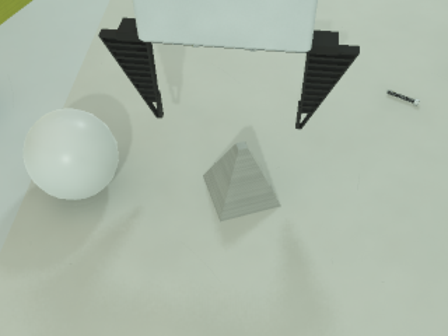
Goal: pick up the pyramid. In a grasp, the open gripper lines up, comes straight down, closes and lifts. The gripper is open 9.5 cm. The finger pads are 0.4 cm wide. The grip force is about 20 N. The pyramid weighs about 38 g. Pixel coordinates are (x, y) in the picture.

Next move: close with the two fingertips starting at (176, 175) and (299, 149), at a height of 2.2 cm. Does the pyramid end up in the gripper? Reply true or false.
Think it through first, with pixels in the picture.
Way in: clear.
The fingers overlap it by 1.8 cm from their tips.
Width at the pads: 2.8 cm
Once gripped, the pads press on it about 25° from head-on.
Weight: about 38 g
Center of mass: (241, 178), 0.9 cm horizontally from the middle of where it's gripped
The pads can hold that.
Answer: true
